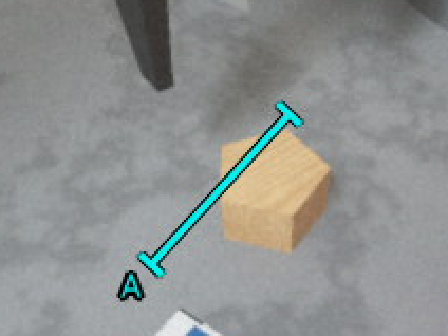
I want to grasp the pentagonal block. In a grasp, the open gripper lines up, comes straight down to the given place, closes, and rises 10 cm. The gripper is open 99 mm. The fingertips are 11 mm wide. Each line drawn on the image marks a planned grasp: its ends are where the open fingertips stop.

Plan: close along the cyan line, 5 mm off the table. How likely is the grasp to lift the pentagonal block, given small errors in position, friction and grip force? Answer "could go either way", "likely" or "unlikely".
unlikely
